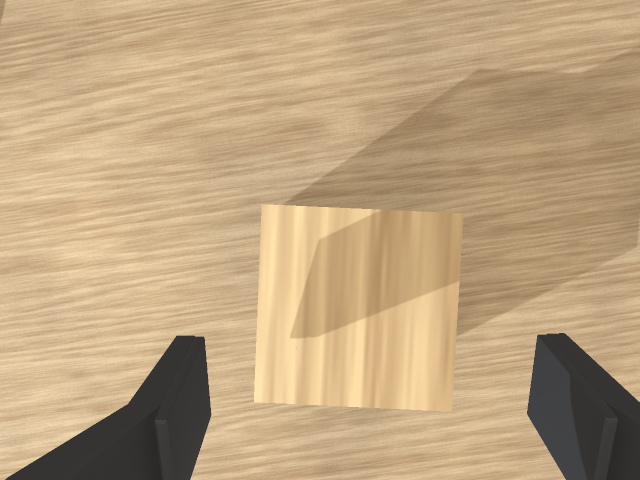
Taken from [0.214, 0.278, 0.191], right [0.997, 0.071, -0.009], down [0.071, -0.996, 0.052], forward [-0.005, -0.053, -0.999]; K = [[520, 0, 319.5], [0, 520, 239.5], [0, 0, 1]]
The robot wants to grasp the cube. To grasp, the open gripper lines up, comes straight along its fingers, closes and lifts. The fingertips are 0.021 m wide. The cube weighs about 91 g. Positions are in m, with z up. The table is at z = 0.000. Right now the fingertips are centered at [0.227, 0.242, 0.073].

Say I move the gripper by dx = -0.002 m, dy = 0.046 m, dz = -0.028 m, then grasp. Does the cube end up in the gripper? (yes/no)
yes
